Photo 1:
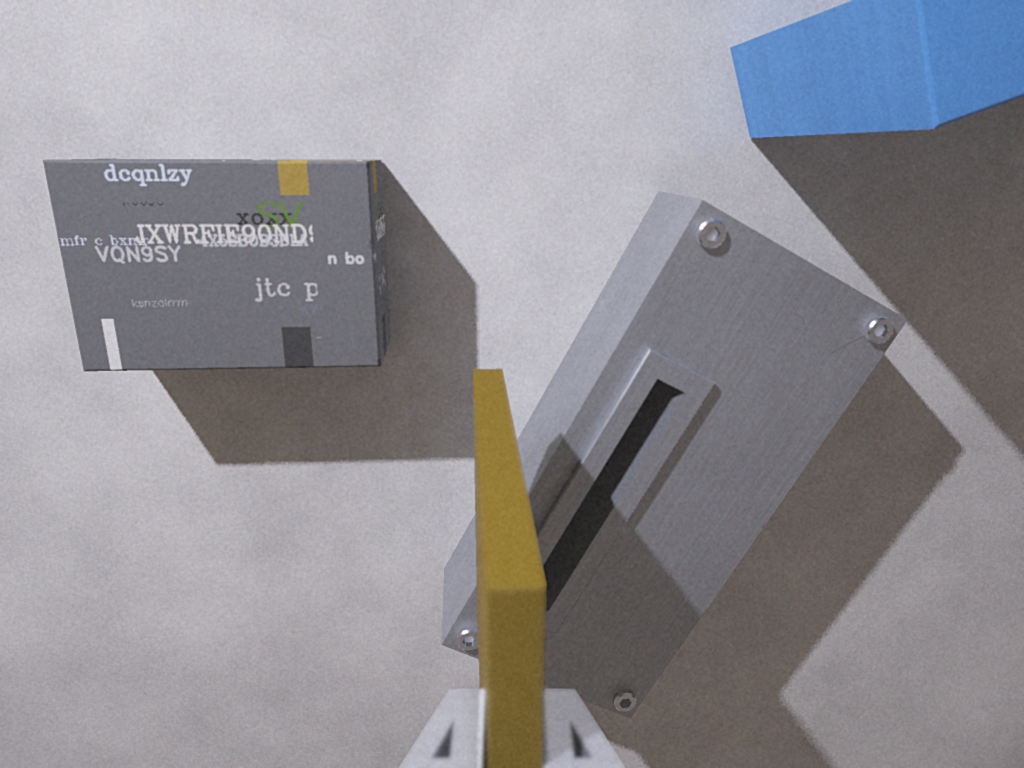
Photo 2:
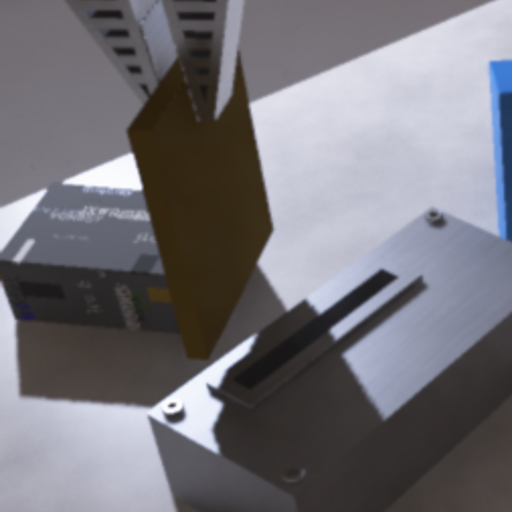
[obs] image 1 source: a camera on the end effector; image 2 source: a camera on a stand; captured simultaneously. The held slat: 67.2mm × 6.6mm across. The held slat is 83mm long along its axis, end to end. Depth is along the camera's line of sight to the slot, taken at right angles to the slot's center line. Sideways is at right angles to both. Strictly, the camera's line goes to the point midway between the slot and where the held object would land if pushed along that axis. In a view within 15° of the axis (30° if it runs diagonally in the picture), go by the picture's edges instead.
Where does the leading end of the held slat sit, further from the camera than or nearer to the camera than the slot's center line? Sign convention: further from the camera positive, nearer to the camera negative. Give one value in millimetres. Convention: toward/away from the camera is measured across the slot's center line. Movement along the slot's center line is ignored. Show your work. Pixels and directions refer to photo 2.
Photo 2: leading end at [233, 291], slot at [319, 326]
Photo 1: leading end at [489, 504], slot at [600, 501]
Let g be the gap along the axis, d the offset away from photo 2's camera, and s the offset to the right in photo 2
s ≈ -24.2 mm
In photo 2 it looks 15.6 mm out along the axis: 0.76 g + 0.64 d + 0.02 s = 15.6
In photo 1 it looks -8.7 mm out along the axis: 0.5 g - 0.87 d - 0.03 s = -8.7
Solving: g = 8.1 mm, d = 15.5 mm
Final answer: 15.5
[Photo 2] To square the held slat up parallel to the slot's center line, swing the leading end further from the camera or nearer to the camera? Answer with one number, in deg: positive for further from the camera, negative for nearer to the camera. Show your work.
If it were straight, the held slat would be seen about 52° from end-on
It's seen about 52° from end-on
Its rear end leans 52 - 52 = 0°
Final answer: 0
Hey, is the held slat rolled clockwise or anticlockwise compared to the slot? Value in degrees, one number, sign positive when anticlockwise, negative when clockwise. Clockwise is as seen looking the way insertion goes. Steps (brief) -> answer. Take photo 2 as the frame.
Across its leading end, its midline runs from [223, 290] to [243, 292]
Matched to the slot, that would run from [225, 287] to [240, 294]
So it's rolled about 28° anticlockwise
Final answer: 28
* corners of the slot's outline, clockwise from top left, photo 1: [657, 378], [685, 392], [548, 611], [521, 600]
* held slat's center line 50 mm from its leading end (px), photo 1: [500, 643]
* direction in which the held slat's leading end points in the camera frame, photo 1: [-0.07, -0.31, 0.95]
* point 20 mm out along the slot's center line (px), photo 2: [311, 278]
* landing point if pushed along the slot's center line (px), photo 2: [237, 310]
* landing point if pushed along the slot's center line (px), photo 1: [487, 488]
